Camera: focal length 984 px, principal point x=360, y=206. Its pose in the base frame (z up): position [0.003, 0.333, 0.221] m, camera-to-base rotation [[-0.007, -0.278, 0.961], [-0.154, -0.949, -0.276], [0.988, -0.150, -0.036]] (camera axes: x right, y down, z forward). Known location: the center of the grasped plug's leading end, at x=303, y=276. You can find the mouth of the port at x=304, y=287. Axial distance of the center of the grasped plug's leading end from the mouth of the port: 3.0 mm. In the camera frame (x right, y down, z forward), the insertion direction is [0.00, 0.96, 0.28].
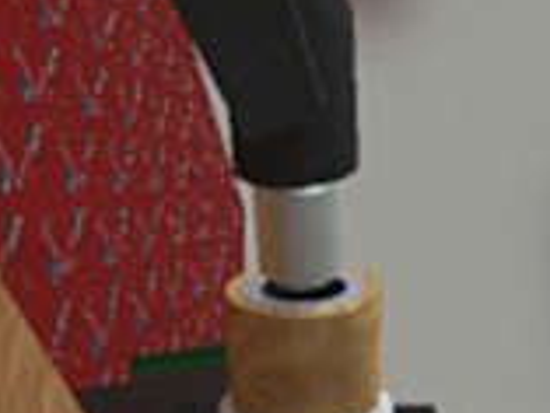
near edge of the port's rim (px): x=304, y=303
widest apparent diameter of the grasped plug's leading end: 60 px
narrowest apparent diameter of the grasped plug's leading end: 27 px
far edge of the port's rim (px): x=303, y=272
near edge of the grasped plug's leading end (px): x=303, y=289
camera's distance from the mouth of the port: 12.3 cm
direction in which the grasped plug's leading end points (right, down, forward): [0.03, 0.92, 0.38]
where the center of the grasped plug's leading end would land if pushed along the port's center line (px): x=303, y=299
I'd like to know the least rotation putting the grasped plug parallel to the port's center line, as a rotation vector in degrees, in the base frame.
[2, 1, -6]
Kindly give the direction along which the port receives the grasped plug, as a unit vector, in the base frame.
[0.00, -0.99, -0.15]
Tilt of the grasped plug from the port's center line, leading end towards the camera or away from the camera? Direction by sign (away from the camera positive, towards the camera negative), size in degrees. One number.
6
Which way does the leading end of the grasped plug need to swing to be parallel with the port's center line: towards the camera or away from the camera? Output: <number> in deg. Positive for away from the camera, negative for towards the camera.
-6
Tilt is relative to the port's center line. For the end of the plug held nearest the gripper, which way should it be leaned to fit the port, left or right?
right
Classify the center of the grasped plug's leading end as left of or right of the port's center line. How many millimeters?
left, 0.1 mm
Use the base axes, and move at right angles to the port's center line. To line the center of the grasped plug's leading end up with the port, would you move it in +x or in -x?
+x
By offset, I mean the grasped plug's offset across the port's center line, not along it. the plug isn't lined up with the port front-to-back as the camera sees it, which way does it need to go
back, away from the camera
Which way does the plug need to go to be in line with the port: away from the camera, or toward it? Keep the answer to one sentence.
It needs to go away from the camera.
